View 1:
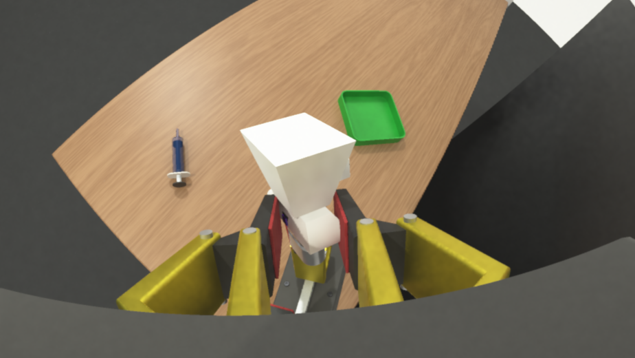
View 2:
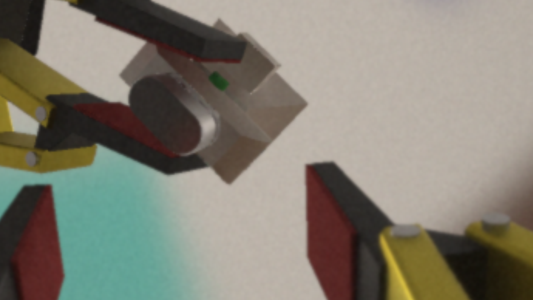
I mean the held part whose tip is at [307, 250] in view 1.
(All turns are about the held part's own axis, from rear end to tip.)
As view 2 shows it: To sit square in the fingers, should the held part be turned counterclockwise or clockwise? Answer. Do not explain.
counterclockwise

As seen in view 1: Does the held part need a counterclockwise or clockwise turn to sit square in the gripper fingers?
clockwise

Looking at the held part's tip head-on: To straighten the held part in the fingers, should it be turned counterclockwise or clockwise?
counterclockwise

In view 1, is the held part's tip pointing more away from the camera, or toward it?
away

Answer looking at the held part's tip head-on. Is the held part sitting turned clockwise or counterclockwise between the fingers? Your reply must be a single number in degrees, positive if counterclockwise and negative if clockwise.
-25
